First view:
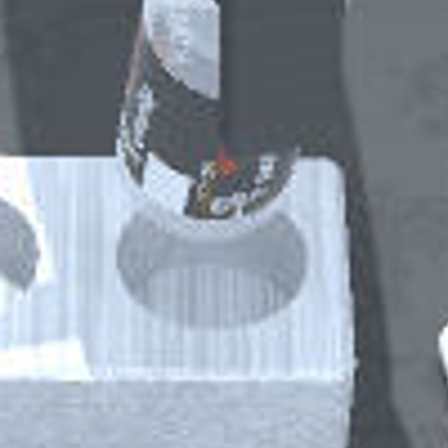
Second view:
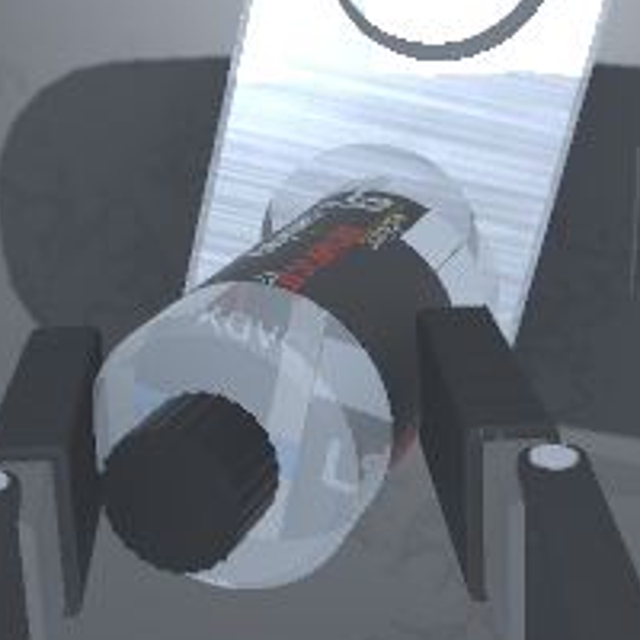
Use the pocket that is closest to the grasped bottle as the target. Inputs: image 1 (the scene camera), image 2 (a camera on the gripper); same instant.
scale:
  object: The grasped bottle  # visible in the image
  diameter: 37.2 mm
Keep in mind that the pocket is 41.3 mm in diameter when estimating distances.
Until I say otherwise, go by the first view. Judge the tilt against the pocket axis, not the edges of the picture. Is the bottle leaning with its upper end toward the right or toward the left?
Its upper end is leaning toward the right.

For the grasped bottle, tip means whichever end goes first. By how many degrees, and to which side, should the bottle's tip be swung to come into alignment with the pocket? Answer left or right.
5 degrees, right
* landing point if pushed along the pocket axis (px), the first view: (198, 241)
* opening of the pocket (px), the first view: (212, 257)
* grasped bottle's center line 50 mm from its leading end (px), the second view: (290, 381)
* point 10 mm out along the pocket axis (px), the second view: (367, 263)
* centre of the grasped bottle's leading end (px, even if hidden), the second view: (394, 278)
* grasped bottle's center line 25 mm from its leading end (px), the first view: (217, 108)

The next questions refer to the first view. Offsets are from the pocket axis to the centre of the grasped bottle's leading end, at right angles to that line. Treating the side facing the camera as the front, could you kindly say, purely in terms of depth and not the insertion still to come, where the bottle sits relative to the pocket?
Behind it

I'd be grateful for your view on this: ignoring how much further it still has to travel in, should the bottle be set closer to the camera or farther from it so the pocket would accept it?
closer
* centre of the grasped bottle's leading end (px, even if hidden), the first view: (202, 164)
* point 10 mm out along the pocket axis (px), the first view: (213, 225)

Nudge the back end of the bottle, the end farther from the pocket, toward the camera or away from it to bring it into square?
Away from it

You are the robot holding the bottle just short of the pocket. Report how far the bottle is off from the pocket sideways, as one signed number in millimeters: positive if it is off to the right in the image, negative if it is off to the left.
-3 mm

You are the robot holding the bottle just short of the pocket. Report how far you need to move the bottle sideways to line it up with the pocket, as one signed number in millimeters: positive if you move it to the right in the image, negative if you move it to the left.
+3 mm
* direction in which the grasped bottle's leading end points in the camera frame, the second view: [0.44, -0.26, 0.86]
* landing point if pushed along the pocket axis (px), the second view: (393, 240)
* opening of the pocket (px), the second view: (367, 248)
